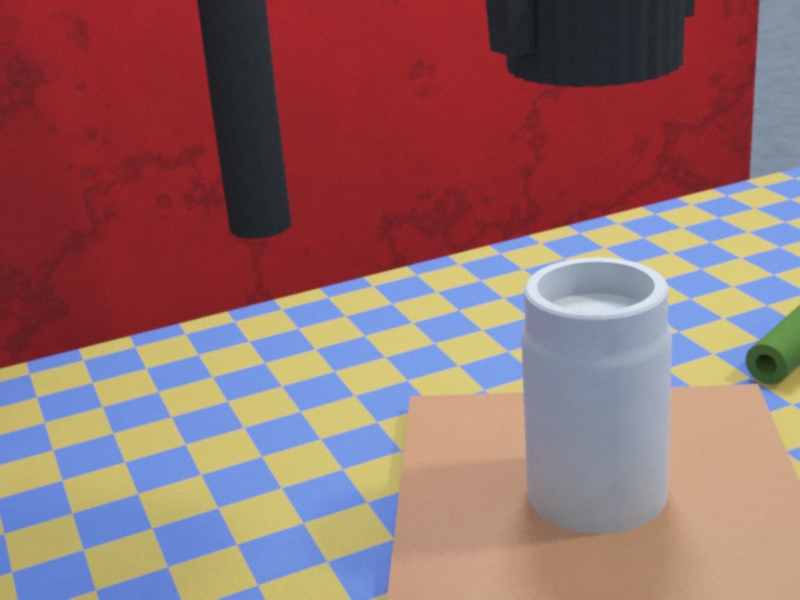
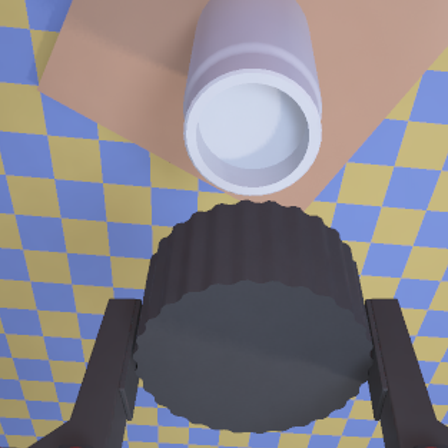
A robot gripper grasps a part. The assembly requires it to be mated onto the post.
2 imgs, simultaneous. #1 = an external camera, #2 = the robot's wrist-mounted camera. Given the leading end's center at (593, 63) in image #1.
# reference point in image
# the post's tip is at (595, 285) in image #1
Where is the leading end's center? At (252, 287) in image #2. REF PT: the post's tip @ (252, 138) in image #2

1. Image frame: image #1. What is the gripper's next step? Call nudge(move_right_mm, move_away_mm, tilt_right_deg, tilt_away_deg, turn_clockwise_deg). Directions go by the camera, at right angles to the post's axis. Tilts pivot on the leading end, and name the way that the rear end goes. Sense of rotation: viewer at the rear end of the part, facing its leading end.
nudge(0.0, 0.0, 0, 0, 0)
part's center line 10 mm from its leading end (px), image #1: (593, 32)
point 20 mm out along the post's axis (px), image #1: (595, 232)
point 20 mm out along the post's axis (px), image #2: (252, 168)
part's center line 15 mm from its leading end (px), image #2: (253, 328)
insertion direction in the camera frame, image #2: [0.00, -0.72, 0.69]
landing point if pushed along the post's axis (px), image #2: (252, 138)
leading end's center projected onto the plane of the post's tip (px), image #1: (595, 285)
